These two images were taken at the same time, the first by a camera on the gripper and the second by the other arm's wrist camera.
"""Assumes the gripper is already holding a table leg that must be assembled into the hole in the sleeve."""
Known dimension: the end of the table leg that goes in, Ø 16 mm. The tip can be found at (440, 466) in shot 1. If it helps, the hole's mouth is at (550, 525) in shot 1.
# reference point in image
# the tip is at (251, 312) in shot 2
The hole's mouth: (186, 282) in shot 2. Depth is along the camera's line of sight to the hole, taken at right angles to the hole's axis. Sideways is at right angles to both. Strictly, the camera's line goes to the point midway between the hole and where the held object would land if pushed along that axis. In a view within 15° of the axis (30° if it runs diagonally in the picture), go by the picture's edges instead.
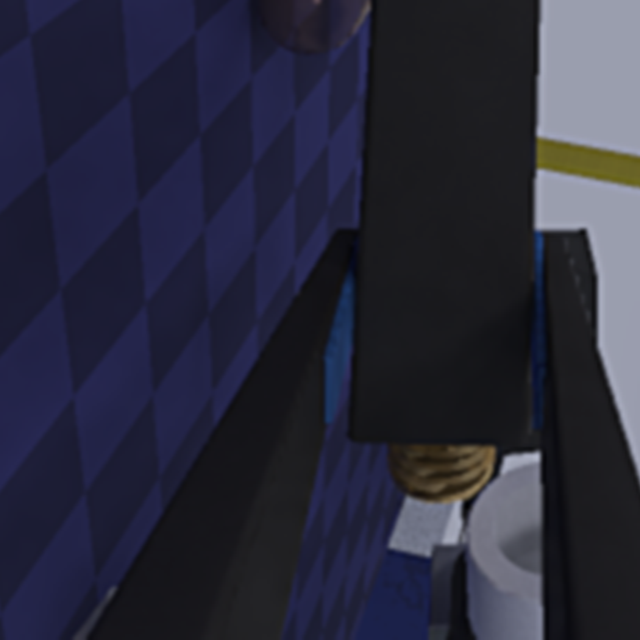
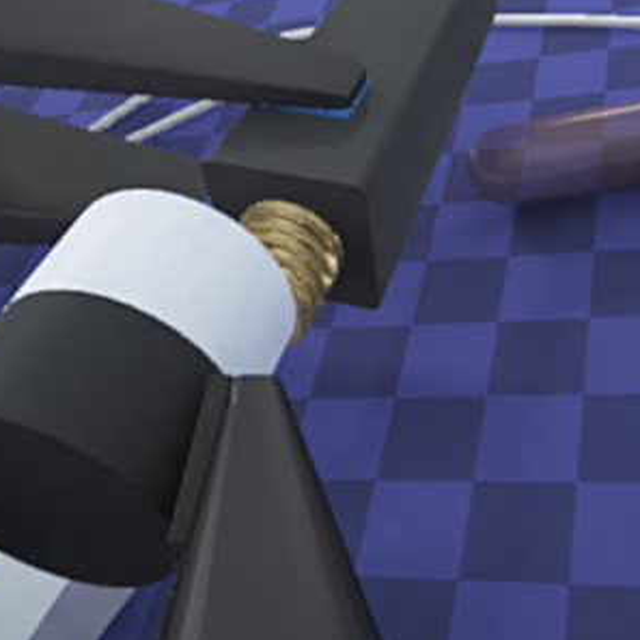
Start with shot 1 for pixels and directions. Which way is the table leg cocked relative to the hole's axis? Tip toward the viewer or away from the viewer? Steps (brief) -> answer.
If it were straight, the table leg would be seen about 45° from end-on
It's seen about 48° from end-on
Its back end leans 48 - 45 = 3° away from the viewer, so its tip points toward the viewer
Answer: toward
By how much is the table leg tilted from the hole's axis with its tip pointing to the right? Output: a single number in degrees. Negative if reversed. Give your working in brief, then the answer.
Tip at (440, 466)
50 mm back along its center line: (452, 163)
If it were straight, that would be at (425, 174)
The difference has a component of 27.0 px to the right
At about 7.55 px/mm, that's 27.0 / 7.55 = 3.6 mm
Its back end leans asin(3.6 / 50) = 4° that way, so its tip points to the left
Answer: -4
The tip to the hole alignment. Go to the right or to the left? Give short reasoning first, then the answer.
Tip at (440, 466), hole at (550, 525)
Gap along the axis ≈ 12.3 mm
Pushed straight in, it lands at (443, 528)
Its miss has a component of 107.0 px to the left
Scale that way ≈ 6.57 px/mm
Offset = 107.0 / 6.57 = 16.3 mm
Answer: right
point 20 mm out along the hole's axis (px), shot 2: (253, 179)
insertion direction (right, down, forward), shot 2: [-0.22, 0.68, -0.70]
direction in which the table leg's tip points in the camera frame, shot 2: [-0.28, 0.71, -0.64]
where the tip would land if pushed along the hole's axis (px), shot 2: (214, 379)
